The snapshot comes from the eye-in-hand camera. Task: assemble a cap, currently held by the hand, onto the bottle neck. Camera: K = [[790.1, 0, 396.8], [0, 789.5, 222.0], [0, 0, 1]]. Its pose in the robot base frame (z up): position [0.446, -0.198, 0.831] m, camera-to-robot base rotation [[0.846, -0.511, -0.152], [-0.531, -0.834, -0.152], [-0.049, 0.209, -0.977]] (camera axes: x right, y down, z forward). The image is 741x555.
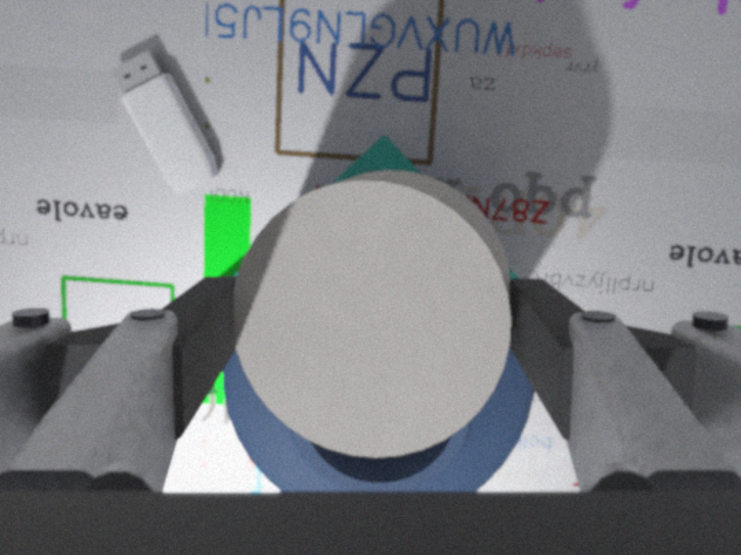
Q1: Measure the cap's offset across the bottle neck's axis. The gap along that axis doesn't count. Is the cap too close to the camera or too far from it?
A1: Too close
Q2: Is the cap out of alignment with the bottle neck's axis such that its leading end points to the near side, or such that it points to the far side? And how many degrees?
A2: 1° to the far side
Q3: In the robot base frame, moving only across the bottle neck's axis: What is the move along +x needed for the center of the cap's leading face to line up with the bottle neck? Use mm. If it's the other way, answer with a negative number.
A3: -18
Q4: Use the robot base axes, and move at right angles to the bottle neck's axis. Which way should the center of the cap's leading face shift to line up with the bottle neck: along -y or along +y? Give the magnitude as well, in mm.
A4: 25 mm -y
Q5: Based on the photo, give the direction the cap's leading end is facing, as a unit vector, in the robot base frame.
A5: [0.03, -0.12, -0.99]
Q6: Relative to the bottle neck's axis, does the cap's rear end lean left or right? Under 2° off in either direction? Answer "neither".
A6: left
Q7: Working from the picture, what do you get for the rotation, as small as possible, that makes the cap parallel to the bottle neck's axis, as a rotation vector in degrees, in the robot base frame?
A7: [6, 8, -1]
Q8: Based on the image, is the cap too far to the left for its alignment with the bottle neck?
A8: No
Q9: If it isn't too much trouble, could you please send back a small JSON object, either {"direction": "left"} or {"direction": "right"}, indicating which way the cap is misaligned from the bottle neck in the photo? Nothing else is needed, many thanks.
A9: {"direction": "right"}
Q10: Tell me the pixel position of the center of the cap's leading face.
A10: [392, 287]
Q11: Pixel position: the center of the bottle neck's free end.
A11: [380, 410]
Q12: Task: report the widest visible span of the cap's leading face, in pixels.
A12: 234
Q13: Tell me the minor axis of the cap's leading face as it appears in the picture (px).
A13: 225
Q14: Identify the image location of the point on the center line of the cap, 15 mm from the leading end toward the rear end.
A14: [380, 304]
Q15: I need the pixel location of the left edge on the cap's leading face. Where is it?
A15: [279, 288]
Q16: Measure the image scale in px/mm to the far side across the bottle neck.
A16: 4.2
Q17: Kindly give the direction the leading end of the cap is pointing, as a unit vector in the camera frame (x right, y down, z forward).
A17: [0.14, -0.12, 0.98]
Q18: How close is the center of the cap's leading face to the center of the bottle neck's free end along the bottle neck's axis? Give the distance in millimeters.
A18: 12 mm
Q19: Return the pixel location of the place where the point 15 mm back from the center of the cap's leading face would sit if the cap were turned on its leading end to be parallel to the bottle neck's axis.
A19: [394, 305]
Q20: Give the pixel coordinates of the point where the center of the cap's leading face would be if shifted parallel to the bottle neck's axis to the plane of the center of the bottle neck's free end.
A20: [391, 275]
